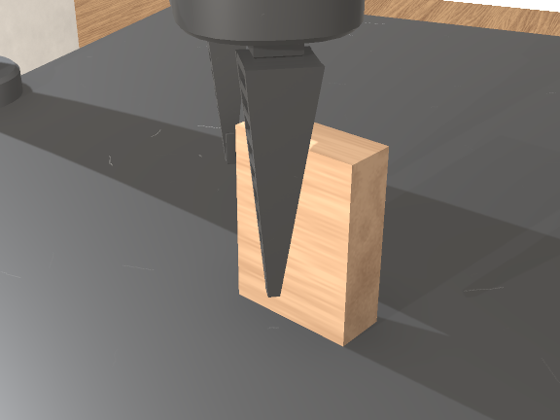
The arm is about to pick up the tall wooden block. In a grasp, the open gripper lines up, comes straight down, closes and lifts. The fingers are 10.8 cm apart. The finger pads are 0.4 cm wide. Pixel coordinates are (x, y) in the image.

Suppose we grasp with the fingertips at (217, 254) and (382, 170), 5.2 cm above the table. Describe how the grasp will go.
It's held firmly, and lifts cleanly.
